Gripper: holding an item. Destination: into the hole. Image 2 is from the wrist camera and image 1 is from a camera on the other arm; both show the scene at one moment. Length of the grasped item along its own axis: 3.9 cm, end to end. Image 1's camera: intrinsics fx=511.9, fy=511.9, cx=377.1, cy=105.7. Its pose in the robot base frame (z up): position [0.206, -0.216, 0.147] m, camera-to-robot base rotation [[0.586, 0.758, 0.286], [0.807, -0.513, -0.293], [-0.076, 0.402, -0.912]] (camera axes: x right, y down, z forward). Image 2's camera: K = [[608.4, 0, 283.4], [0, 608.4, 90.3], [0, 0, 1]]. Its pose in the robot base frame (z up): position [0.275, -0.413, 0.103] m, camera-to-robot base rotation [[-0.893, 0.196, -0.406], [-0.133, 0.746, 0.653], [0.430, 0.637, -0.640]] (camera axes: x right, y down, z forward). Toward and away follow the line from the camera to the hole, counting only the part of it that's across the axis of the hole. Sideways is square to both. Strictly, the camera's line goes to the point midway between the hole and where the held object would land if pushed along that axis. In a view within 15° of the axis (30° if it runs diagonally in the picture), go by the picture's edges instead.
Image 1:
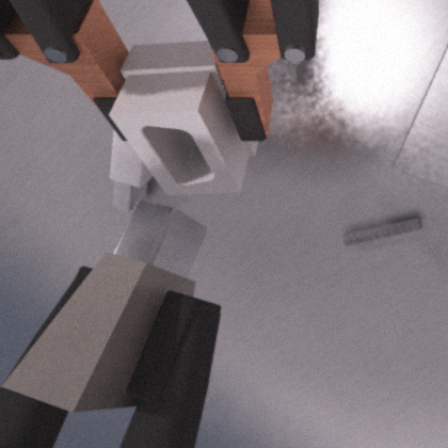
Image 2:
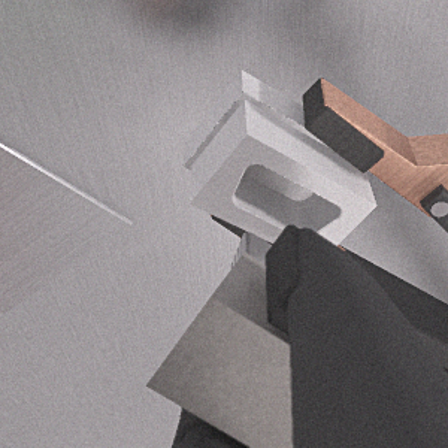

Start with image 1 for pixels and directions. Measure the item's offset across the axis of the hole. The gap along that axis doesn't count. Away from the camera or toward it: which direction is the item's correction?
Away from the camera.
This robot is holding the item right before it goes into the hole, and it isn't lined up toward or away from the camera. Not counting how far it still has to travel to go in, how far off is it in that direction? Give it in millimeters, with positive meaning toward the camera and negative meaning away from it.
+1.8 mm
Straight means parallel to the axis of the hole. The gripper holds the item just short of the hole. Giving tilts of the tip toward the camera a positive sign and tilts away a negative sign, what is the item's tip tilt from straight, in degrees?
+20°
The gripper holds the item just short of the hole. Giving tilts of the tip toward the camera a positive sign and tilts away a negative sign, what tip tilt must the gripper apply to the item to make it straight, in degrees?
-20°
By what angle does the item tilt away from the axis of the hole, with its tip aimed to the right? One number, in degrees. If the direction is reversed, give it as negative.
6
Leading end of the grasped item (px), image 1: (177, 215)
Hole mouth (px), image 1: (180, 157)
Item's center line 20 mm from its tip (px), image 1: (140, 300)
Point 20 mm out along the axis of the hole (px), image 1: (158, 224)
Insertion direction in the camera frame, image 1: [0.01, -0.74, 0.67]
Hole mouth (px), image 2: (285, 204)
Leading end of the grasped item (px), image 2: (280, 275)
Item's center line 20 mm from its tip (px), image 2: (285, 331)
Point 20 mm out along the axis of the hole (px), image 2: (294, 273)
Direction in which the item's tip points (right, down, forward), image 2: [-0.05, -0.17, 0.98]
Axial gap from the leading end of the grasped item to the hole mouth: 17.5 mm
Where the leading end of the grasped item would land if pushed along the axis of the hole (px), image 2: (274, 215)
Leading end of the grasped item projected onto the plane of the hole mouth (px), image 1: (195, 156)
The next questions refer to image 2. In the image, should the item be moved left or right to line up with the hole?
Right
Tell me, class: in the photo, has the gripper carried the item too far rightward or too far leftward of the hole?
It has carried it too far leftward.
